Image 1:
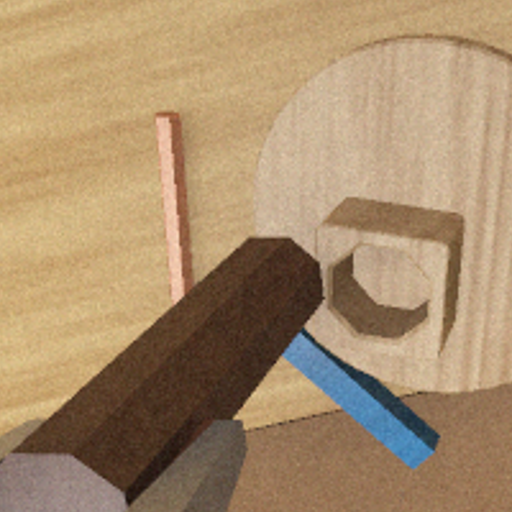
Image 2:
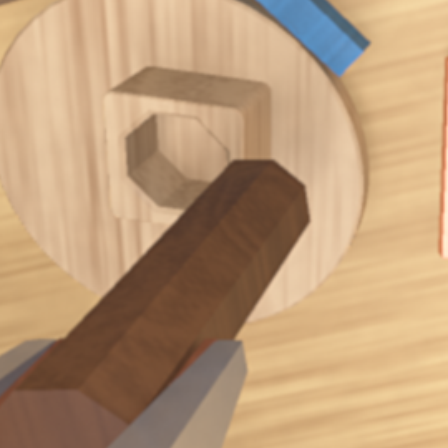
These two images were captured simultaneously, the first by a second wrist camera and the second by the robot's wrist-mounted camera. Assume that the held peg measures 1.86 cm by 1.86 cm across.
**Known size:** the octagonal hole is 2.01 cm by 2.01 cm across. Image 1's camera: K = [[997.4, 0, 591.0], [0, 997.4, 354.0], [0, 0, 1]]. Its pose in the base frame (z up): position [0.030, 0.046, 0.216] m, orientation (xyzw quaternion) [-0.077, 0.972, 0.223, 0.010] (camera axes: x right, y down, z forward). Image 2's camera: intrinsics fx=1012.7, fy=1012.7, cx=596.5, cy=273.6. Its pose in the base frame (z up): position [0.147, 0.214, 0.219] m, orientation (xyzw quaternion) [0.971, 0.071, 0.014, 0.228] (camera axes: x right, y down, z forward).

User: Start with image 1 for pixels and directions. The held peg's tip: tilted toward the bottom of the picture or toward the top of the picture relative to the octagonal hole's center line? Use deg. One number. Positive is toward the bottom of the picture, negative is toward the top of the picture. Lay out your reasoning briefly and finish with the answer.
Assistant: Tip at [276, 280]
50 mm back along its center line: [167, 399]
If it were straight, that would be at [167, 399]
The difference has a component of 0.0 px toward the top of the picture
At about 5.84 px/mm, that's 0.0 / 5.84 = 0.0 mm
Its rear end leans asin(0.0 / 50) = 0° that way
=> 0
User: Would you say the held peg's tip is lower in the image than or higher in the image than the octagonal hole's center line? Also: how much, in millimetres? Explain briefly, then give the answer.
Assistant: Tip at [276, 280], octagonal hole at [379, 295]
Gap along the axis ≈ 6.8 mm
Pushed straight in, it lands at [287, 268]
Its miss has a component of 24.8 px toward the top of the picture
Scale that way ≈ 4.55 px/mm
Offset = 24.8 / 4.55 = 5.5 mm
=> higher, 5.5 mm
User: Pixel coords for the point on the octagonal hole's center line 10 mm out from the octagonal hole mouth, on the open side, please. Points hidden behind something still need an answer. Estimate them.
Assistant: [366, 314]
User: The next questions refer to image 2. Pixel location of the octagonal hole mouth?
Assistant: [174, 165]
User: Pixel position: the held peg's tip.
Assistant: [261, 203]
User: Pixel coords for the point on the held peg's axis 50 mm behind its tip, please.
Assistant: [162, 328]
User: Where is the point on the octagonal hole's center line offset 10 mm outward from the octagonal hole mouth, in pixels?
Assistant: [155, 183]
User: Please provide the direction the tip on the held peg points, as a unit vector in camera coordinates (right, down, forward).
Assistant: [0.00, -0.44, 0.90]
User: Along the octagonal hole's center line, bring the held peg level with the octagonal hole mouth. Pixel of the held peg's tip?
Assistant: [271, 191]
